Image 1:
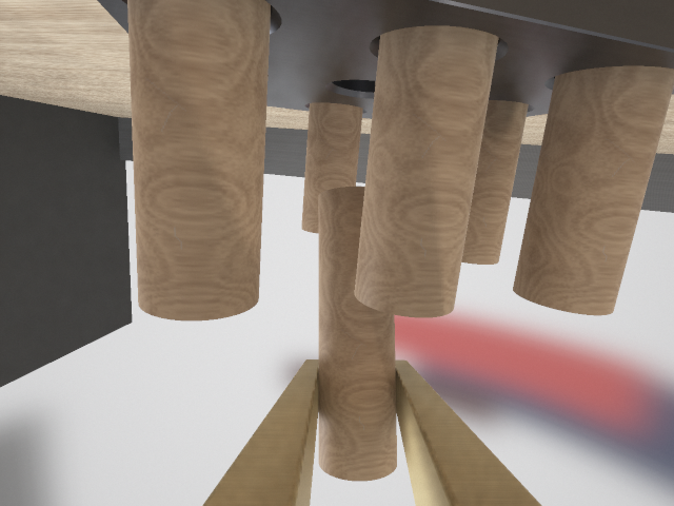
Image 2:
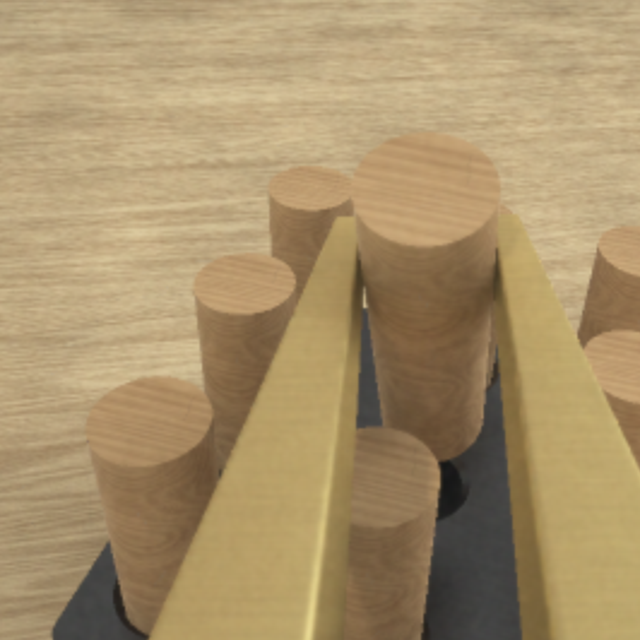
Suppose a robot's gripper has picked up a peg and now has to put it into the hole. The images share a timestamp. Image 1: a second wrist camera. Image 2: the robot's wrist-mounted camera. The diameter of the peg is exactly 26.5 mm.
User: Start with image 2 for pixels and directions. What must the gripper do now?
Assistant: Tilt the peg's back end 3.6° right and 18.6° to the far side, pivoting on its leading end. Shift the peg 2.2 mm left and 9.4 mm to the far side. Then guide it straight in.
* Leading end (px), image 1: [355, 196]
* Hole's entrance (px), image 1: [368, 90]
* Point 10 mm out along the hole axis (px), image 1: [365, 119]
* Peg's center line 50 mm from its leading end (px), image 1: [356, 336]
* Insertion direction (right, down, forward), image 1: [0.09, -0.97, -0.22]
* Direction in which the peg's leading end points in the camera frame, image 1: [0.00, -1.00, 0.09]
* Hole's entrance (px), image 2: [417, 479]
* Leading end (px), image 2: [432, 414]
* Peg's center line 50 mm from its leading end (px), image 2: [429, 311]
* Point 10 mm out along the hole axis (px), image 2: [420, 456]
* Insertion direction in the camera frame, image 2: [-0.07, 0.81, 0.58]
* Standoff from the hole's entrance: 37.7 mm
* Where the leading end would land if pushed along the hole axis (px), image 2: [422, 506]
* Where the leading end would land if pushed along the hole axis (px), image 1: [366, 84]
